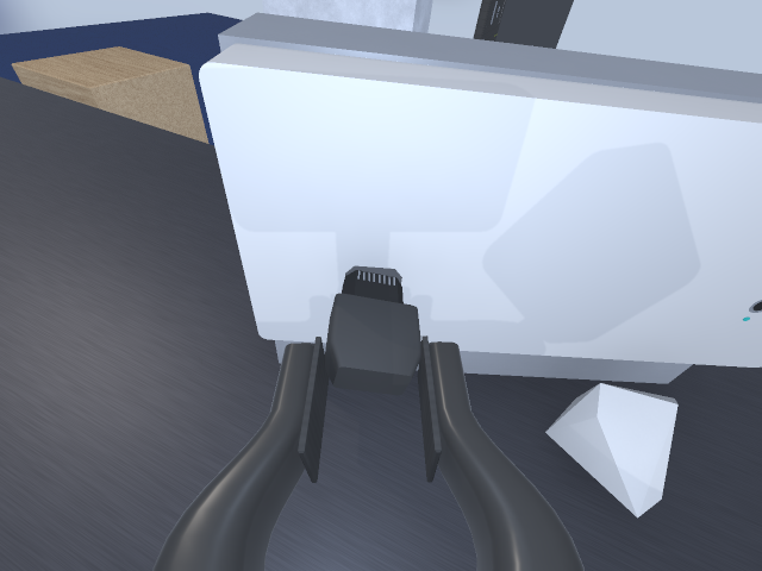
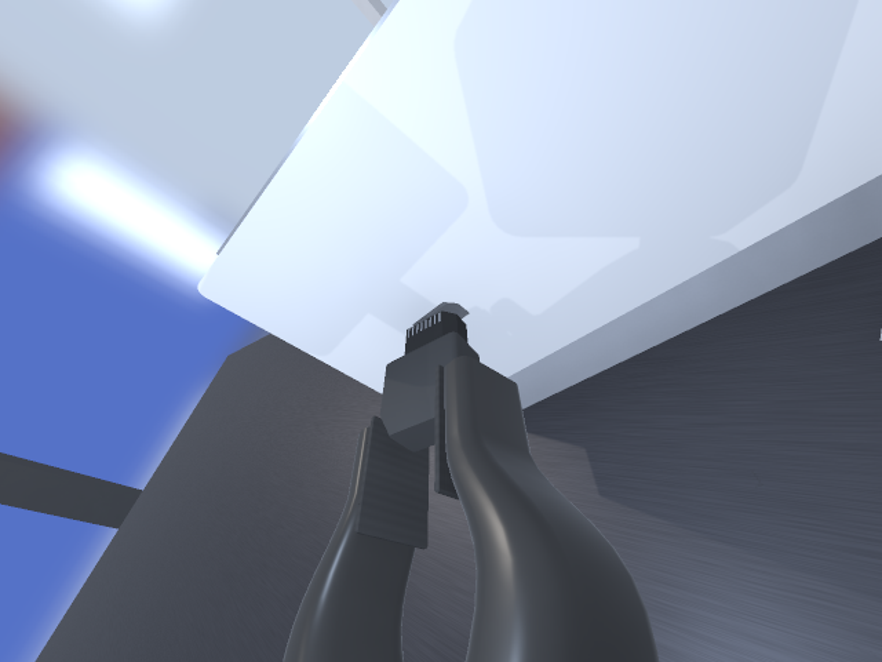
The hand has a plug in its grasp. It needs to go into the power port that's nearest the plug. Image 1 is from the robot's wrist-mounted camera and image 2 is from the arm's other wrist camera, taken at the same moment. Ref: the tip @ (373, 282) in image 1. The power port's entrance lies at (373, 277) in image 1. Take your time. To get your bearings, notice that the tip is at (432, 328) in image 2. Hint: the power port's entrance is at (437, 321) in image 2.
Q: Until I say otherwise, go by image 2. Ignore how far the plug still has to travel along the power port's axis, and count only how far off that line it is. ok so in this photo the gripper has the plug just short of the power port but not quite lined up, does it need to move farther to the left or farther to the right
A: farther to the right
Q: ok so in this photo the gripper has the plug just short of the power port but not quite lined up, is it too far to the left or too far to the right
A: too far to the left
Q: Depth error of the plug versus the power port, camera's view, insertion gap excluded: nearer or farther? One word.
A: nearer
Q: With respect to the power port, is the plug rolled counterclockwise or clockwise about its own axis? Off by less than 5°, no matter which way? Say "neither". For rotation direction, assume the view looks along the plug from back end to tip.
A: clockwise
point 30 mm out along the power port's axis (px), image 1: (372, 356)
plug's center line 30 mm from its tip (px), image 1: (372, 367)
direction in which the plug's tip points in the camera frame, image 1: [0.00, -0.70, 0.71]
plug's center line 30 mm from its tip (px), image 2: (431, 418)
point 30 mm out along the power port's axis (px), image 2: (437, 405)
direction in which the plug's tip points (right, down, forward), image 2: [0.00, -0.70, 0.71]
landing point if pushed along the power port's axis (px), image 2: (432, 318)
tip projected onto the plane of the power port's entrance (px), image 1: (373, 273)
